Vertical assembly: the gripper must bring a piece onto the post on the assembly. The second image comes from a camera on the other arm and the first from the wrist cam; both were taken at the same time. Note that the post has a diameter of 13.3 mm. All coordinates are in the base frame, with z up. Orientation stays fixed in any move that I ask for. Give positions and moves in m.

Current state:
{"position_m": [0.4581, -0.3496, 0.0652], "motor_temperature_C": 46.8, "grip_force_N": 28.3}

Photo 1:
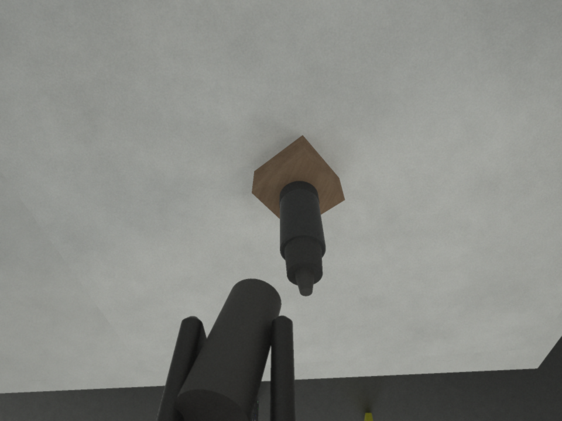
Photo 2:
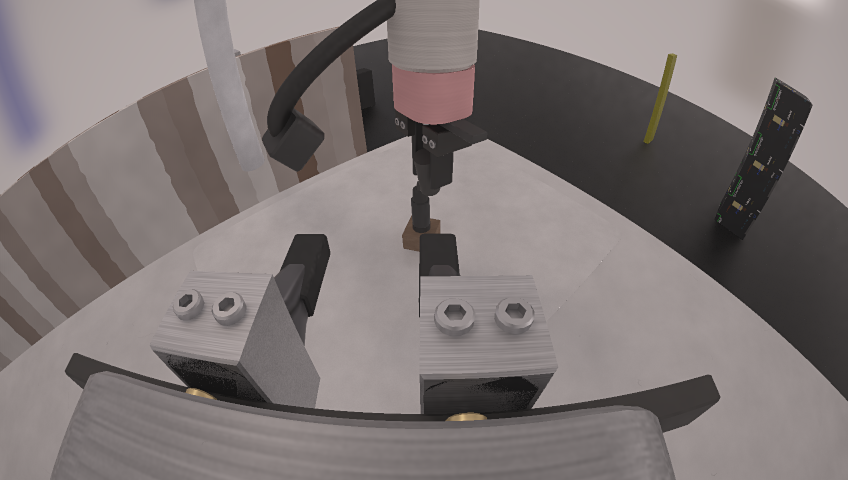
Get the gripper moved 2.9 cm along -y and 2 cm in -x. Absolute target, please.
[0.4381, -0.3786, 0.0652]
